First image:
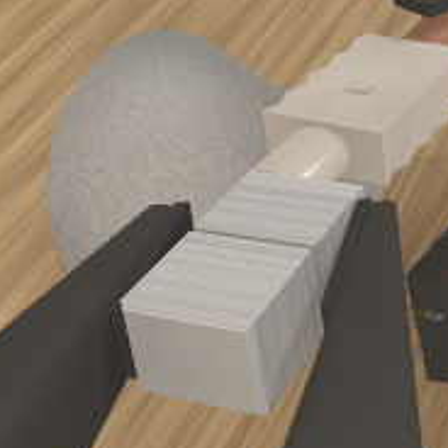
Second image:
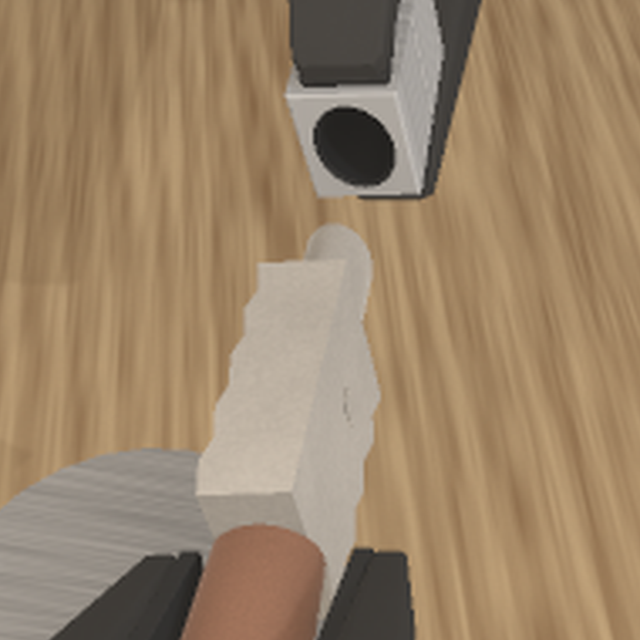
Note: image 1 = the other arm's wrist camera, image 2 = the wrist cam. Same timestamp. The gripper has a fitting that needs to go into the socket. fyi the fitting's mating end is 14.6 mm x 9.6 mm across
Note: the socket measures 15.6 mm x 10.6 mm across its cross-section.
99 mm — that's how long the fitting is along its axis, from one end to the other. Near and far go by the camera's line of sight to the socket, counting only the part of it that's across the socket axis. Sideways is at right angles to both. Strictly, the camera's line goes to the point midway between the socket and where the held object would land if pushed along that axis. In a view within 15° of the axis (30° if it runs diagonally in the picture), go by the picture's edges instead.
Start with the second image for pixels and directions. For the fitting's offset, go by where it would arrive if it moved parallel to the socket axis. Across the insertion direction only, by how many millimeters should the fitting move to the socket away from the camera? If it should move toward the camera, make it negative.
-13.9 mm
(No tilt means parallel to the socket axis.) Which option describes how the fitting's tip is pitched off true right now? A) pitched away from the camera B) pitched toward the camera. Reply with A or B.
A
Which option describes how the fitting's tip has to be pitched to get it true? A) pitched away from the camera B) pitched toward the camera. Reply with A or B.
B
